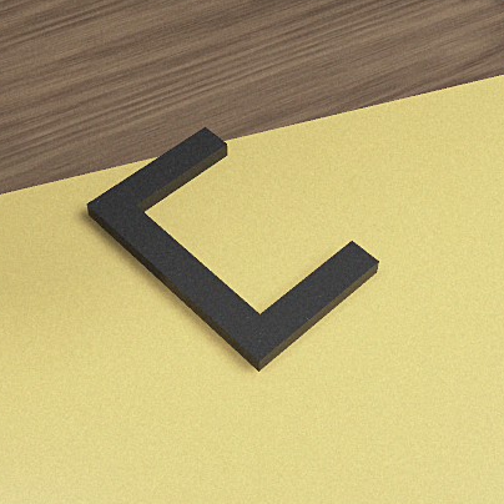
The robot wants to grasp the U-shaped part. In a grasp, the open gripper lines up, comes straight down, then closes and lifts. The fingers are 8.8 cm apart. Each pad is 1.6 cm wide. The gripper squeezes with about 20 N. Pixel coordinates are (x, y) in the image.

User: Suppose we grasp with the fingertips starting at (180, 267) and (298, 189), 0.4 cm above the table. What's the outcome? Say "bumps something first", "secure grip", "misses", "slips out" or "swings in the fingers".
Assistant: bumps something first
